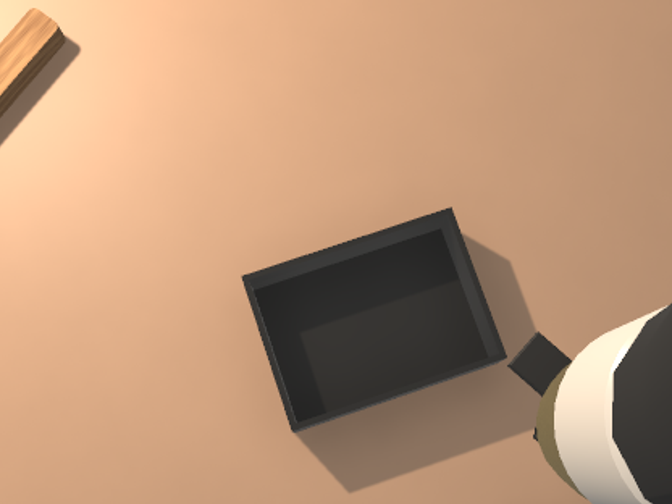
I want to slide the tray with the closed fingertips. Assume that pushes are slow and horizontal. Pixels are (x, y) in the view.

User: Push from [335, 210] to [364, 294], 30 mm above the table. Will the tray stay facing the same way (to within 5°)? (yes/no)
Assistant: yes
